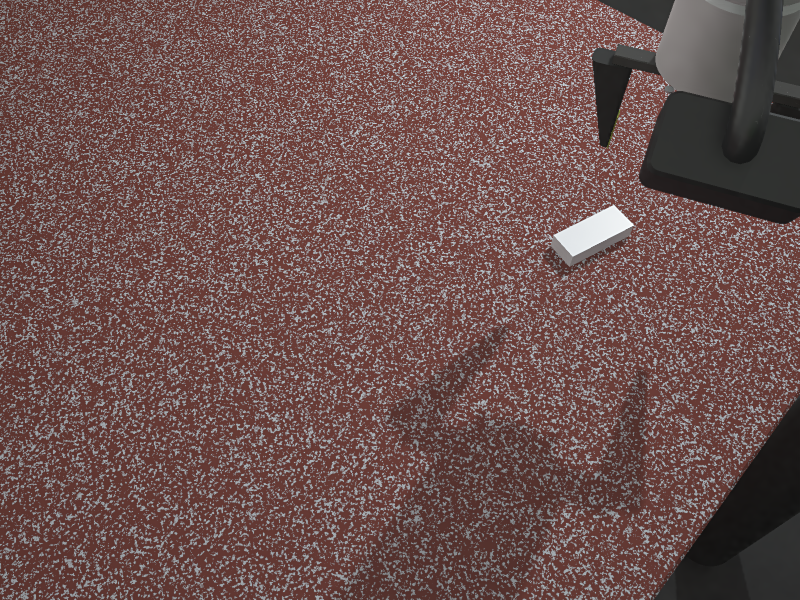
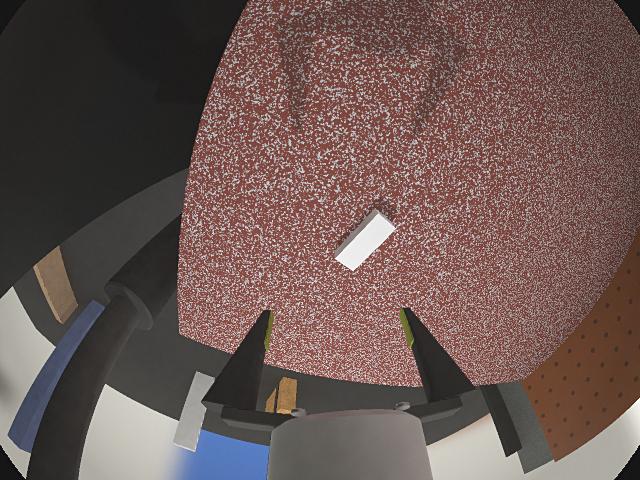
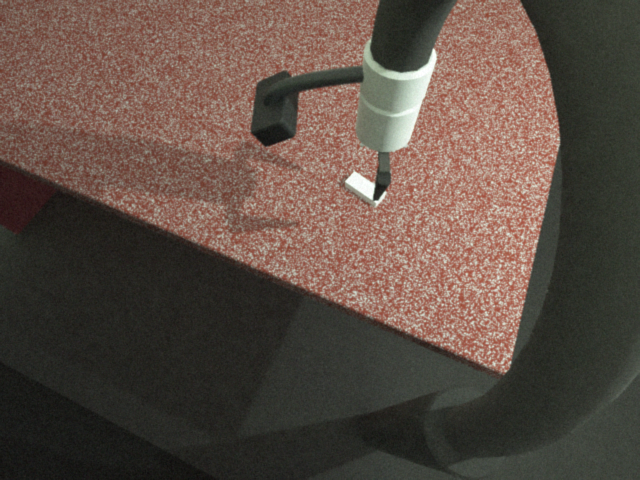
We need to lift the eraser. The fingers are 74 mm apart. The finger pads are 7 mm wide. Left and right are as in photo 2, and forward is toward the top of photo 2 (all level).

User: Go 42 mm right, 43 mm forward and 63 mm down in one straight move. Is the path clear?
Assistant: Yes.
